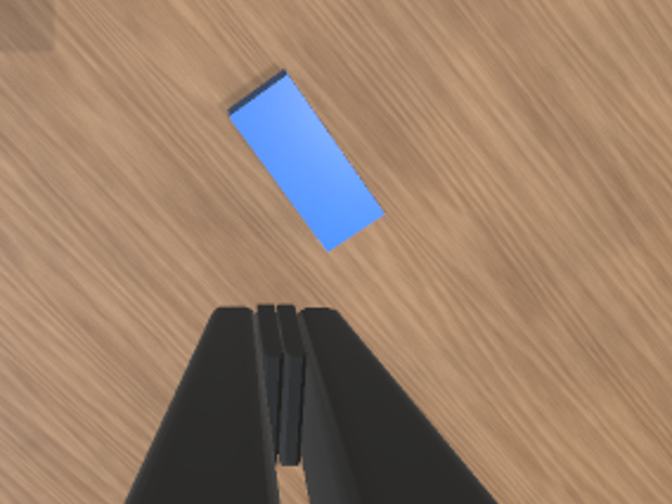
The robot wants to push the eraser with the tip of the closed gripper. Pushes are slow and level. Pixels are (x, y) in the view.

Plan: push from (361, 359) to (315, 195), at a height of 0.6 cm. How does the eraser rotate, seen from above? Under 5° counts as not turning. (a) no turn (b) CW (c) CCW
a
